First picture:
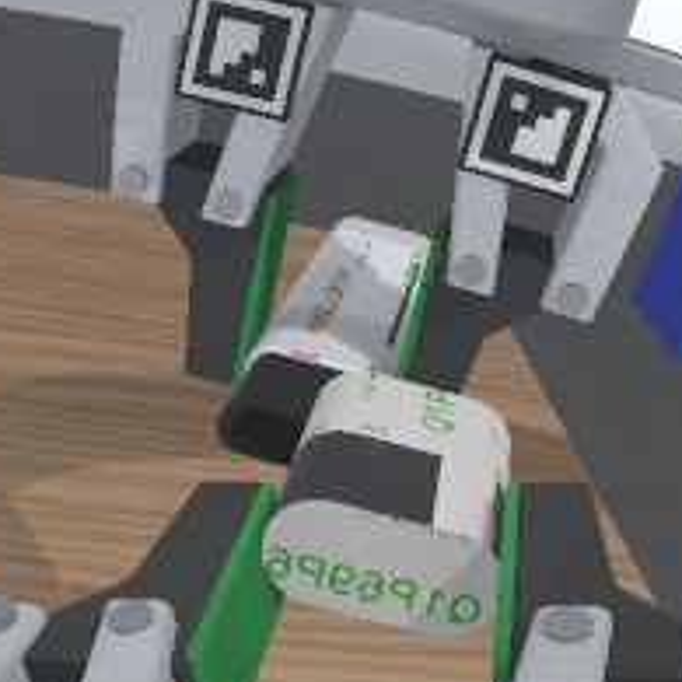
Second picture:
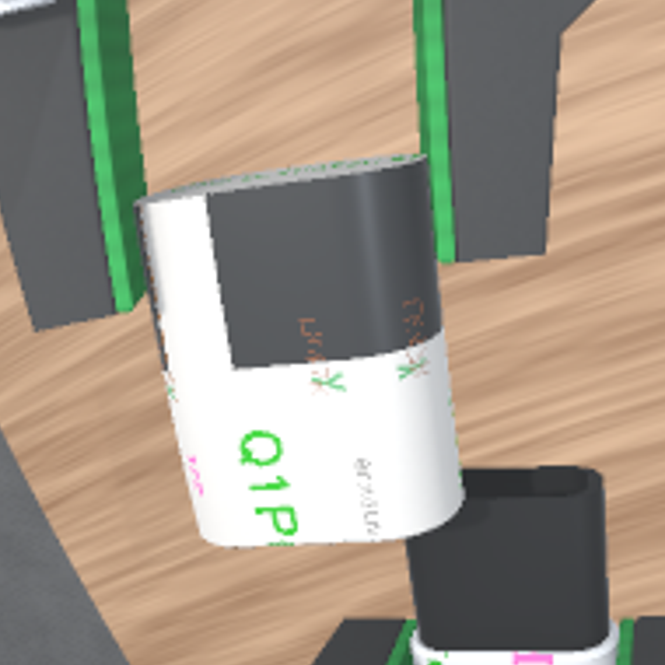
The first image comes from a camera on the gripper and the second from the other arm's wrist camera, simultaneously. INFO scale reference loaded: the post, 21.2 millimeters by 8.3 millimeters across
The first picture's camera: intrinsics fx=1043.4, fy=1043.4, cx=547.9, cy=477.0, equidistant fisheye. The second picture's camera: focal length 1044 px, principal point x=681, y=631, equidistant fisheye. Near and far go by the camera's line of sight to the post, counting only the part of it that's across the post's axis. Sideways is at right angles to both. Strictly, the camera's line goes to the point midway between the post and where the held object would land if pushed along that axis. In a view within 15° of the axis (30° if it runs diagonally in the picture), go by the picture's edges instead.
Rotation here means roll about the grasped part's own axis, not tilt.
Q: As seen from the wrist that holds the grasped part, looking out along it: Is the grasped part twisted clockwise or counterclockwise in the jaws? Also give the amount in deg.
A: clockwise, 18 degrees

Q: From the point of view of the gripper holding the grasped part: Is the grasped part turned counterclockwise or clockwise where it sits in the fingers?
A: clockwise

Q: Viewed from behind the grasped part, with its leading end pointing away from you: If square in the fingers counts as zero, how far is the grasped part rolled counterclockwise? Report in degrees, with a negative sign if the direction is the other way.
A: -18
